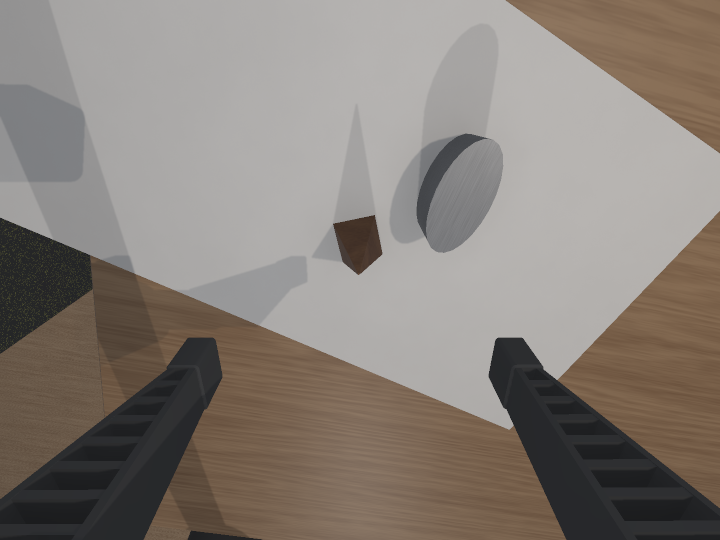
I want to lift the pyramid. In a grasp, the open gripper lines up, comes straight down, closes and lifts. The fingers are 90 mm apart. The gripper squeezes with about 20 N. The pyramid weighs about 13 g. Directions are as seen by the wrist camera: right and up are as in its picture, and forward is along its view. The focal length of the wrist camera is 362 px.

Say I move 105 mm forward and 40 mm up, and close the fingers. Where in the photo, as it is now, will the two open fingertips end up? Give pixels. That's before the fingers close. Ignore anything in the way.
(286, 252) and (430, 252)

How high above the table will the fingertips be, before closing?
47 mm

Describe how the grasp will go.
It's held firmly, and lifts cleanly.

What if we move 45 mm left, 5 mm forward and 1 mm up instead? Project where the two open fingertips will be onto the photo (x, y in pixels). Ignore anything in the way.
(93, 351) and (355, 351)

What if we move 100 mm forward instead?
(283, 317) and (431, 317)
